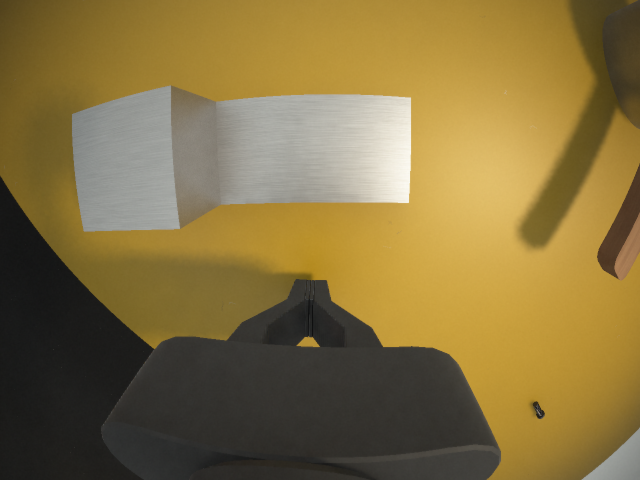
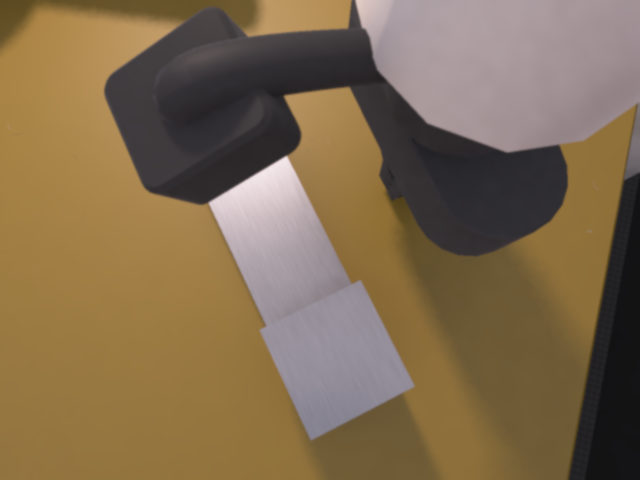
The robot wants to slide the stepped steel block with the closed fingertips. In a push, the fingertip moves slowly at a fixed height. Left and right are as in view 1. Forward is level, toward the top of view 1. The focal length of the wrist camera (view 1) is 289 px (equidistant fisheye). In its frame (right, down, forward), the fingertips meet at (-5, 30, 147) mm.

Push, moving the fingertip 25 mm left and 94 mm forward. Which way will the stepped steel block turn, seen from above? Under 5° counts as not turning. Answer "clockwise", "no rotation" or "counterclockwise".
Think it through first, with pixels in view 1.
The push goes from (310, 298) to (254, 108).
In view 1, it goes mostly up.
The center of mass is at (203, 154). Projected to the push's height, it's at (213, 153).
The push's line passes right of the center of mass.
Pushing up, right of the center of mass, turns it counterclockwise.
Answer: counterclockwise

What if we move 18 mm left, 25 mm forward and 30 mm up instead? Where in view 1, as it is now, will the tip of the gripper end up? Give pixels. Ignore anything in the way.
(260, 280)
